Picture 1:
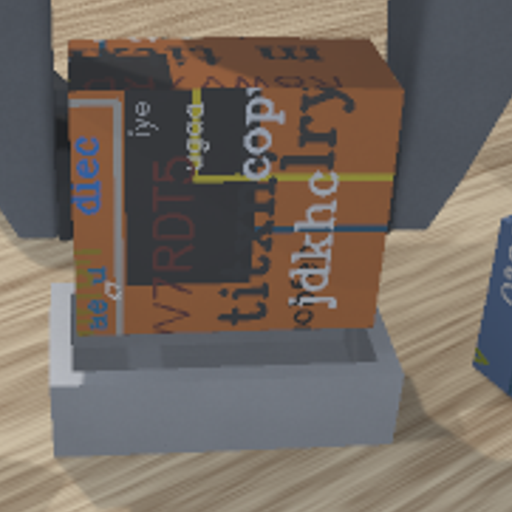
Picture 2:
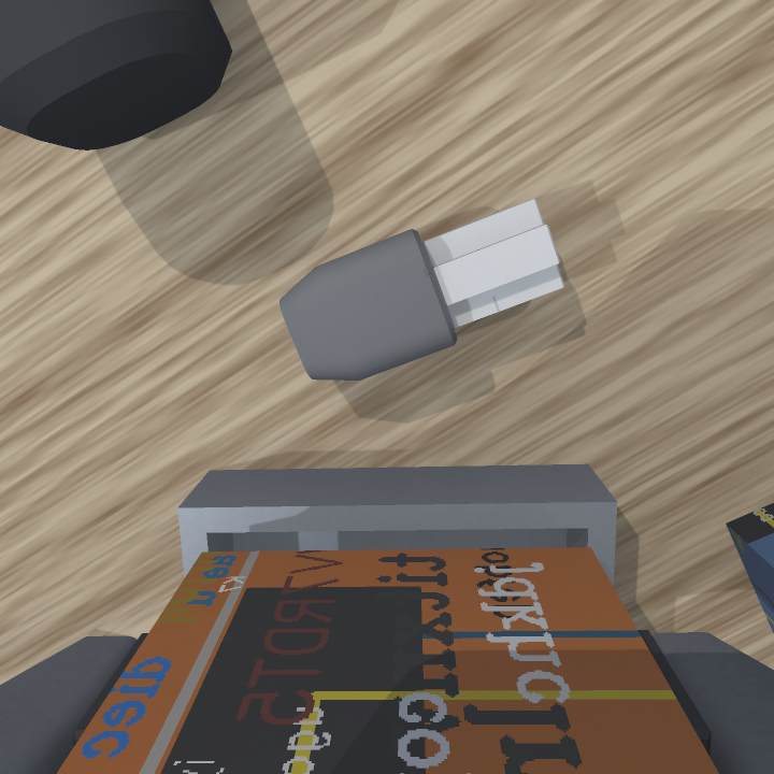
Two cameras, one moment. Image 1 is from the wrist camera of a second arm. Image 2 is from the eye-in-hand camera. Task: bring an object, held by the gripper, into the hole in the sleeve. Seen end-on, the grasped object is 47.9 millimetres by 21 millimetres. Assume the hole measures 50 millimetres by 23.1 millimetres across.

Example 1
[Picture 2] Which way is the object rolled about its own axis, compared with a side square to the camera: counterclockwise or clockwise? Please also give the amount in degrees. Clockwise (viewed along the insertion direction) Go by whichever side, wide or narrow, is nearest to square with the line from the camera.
counterclockwise, 3.5°

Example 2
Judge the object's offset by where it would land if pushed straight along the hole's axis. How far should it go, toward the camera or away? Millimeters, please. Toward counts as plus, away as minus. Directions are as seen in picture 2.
-1 mm

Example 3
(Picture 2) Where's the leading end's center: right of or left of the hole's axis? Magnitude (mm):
0 mm

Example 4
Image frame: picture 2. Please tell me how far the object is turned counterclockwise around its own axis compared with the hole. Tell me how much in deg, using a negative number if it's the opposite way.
0.0

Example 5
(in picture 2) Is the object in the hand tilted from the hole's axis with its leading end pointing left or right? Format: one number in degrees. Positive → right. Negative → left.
0.0

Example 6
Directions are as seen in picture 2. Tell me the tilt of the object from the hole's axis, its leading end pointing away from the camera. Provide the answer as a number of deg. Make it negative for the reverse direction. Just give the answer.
-0.1
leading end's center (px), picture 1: [220, 296]
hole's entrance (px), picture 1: [219, 326]
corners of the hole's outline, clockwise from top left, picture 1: [70, 293], [349, 285], [378, 362], [71, 372]
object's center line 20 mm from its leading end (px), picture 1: [224, 190]
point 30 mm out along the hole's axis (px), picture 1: [226, 166]
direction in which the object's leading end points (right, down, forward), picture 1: [0.01, 0.78, 0.63]
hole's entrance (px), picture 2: [397, 610]
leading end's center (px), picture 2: [396, 625]
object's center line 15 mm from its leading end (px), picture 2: [393, 704]
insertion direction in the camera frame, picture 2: [0.04, -0.22, 0.98]
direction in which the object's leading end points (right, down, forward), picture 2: [0.04, -0.22, 0.98]
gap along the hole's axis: 5 mm
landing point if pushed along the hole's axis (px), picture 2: [397, 603]
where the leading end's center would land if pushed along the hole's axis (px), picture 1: [218, 322]
